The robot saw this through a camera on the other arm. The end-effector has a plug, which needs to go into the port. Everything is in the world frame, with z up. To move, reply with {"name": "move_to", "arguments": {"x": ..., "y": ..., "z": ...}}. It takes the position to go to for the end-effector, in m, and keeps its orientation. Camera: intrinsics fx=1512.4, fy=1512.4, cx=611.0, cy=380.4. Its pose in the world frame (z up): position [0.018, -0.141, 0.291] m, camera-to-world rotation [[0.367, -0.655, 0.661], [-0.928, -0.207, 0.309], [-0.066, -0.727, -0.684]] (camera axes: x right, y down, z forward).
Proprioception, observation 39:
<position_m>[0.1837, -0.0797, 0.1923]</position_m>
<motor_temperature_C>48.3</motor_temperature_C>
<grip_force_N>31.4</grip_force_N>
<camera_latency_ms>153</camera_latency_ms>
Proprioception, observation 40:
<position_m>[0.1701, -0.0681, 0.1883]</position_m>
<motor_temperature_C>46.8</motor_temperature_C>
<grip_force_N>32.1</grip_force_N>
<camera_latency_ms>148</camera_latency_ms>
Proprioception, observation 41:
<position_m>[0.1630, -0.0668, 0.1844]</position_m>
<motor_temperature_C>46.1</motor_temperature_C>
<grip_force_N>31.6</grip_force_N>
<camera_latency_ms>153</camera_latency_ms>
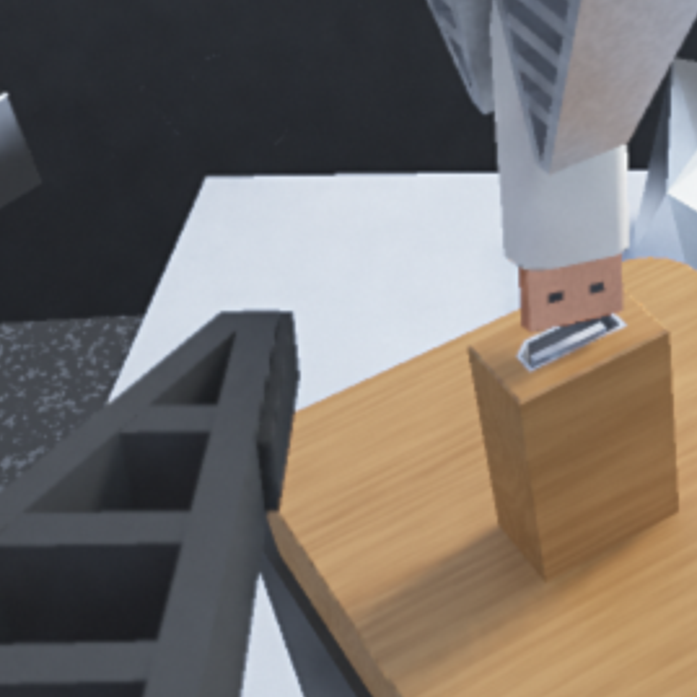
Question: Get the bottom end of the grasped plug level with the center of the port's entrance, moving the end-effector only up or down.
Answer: {"name": "move_to", "arguments": {"x": 0.1630, "y": -0.0668, "z": 0.1805}}
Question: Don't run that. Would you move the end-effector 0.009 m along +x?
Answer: {"name": "move_to", "arguments": {"x": 0.1720, "y": -0.0668, "z": 0.1844}}
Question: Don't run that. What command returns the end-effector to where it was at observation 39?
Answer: {"name": "move_to", "arguments": {"x": 0.1837, "y": -0.0797, "z": 0.1923}}
